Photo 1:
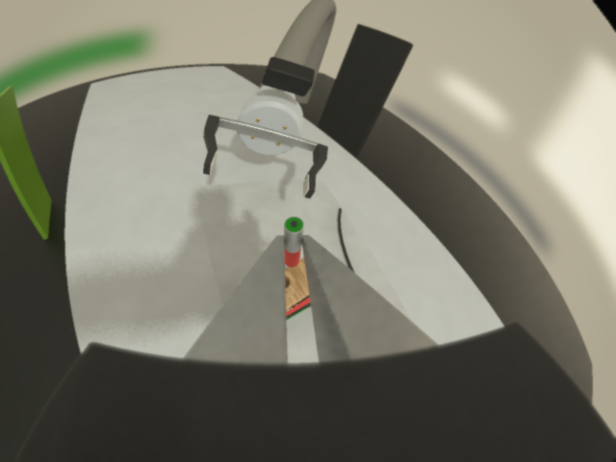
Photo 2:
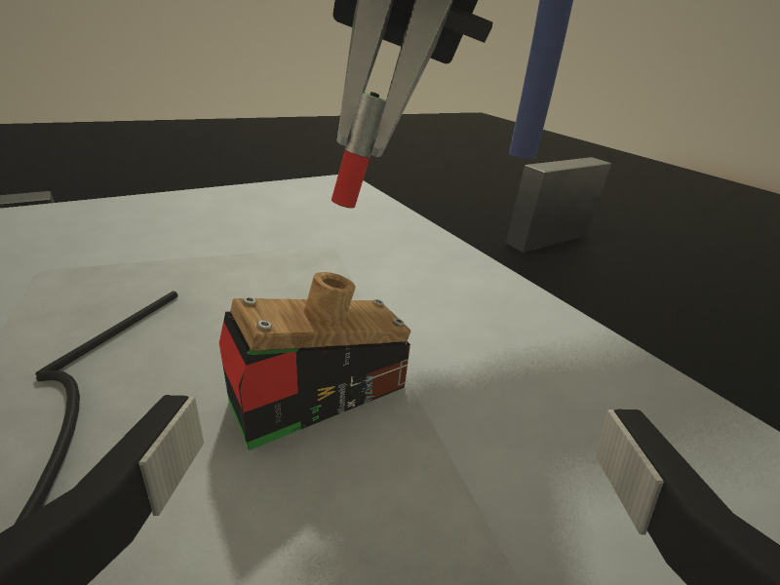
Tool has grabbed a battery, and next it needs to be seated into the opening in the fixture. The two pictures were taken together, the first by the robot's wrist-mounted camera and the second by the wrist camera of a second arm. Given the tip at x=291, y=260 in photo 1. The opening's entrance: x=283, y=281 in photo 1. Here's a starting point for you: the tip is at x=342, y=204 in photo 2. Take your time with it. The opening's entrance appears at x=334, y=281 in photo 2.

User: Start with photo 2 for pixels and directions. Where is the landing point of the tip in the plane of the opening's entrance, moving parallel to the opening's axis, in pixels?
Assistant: x=321, y=279
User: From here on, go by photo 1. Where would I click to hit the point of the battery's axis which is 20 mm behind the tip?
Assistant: x=292, y=246
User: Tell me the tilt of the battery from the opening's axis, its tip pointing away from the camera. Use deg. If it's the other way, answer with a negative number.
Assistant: 0
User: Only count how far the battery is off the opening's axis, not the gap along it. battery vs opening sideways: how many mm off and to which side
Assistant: 6.2 mm, right
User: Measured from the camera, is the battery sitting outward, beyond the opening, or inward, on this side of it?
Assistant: Outward
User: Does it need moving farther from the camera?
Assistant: No.
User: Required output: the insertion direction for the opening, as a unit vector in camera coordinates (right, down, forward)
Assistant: [-0.03, 0.48, 0.88]
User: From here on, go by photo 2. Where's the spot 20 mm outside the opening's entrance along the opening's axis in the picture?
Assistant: x=346, y=242
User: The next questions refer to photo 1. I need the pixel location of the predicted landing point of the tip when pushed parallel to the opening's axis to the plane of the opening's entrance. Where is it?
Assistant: x=290, y=279
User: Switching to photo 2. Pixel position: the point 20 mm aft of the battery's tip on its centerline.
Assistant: x=356, y=157
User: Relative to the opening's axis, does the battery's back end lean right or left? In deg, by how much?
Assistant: 0°
